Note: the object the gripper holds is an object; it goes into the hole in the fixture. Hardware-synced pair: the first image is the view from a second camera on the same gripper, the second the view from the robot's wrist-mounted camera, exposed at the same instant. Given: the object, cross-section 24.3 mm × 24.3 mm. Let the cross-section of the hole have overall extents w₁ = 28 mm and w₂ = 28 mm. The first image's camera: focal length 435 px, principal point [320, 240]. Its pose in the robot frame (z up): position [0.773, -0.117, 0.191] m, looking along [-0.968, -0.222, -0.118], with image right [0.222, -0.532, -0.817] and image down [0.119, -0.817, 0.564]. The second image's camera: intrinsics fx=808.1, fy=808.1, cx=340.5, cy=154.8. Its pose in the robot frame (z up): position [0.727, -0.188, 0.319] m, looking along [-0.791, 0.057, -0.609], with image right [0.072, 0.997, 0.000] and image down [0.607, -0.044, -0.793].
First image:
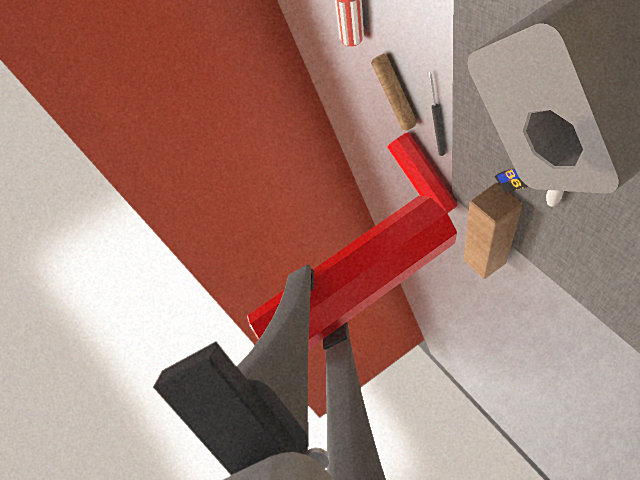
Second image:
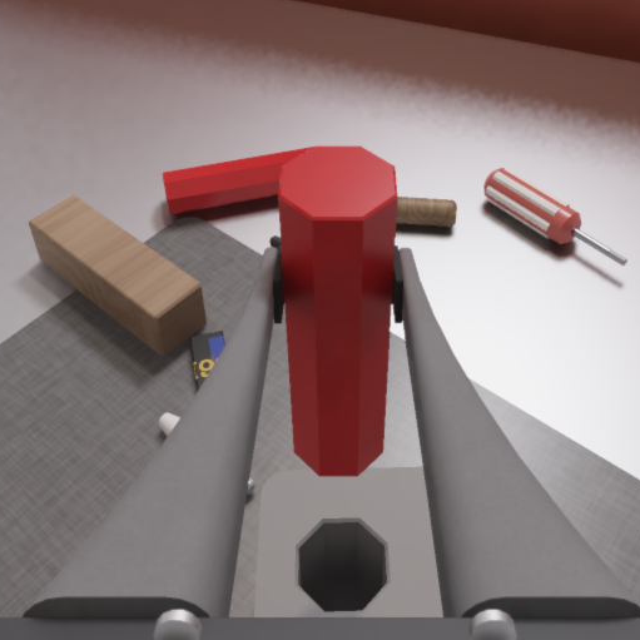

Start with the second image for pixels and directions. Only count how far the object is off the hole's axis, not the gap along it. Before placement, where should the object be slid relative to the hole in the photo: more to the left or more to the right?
It should be slid more to the right.
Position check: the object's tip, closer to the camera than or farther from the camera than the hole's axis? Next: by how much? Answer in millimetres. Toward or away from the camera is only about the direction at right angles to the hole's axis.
Farther, 4.8 mm
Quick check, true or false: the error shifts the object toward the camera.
False
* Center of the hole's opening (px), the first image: [551, 140]
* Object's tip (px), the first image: [437, 218]
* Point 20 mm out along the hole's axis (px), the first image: [517, 164]
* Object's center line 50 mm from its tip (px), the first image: [346, 283]
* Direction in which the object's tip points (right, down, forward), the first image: [0.82, -0.56, 0.12]
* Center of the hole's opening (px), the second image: [342, 563]
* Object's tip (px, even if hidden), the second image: [338, 437]
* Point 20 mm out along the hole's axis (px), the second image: [342, 531]
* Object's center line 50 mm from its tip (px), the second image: [338, 316]
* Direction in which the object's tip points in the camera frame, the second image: [0.00, 0.79, 0.61]
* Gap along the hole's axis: 62.1 mm
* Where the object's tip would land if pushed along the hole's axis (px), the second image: [339, 548]
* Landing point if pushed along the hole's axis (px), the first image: [544, 142]
